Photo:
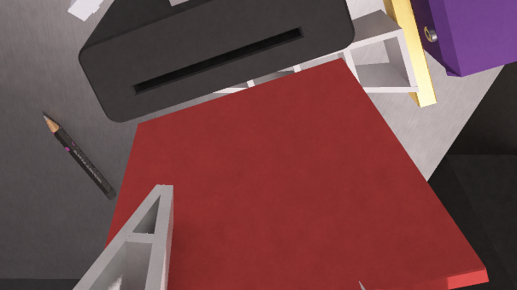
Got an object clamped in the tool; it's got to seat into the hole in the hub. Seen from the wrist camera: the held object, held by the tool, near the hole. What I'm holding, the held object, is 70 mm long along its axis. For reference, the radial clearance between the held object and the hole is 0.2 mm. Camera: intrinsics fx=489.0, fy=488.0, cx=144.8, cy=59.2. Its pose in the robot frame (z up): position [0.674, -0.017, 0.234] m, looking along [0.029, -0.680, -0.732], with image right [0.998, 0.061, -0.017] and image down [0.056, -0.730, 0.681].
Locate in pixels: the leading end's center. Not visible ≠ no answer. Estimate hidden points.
[235, 95]
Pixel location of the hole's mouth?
[213, 62]
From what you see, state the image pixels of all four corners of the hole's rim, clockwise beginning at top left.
[132, 86], [299, 27], [301, 36], [135, 93]
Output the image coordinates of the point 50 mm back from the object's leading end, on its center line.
[250, 220]
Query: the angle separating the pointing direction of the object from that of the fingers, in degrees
0 deg
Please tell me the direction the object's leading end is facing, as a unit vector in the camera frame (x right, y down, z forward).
[0.12, -0.37, 0.92]
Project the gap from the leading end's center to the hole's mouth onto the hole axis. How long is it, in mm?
29 mm
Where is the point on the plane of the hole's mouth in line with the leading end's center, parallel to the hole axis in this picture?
[230, 56]
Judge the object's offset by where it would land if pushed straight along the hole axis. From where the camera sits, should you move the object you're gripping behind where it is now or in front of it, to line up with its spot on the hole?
Behind
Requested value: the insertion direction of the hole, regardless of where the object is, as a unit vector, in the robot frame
[0.12, -0.35, -0.93]
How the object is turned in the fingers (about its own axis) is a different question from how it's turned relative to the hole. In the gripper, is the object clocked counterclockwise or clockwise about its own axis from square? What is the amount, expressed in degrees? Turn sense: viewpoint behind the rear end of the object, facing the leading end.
counterclockwise, 22 deg
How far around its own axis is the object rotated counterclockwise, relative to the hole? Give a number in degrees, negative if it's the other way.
0
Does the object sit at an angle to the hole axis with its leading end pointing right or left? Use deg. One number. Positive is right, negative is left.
0
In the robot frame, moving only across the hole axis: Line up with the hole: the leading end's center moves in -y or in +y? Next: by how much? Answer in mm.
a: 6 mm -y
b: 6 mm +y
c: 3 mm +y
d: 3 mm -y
d
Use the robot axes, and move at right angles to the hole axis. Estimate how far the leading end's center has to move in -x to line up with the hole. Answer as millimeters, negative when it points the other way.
+5
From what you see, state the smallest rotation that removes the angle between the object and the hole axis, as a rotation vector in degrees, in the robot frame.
[0, 0, 0]
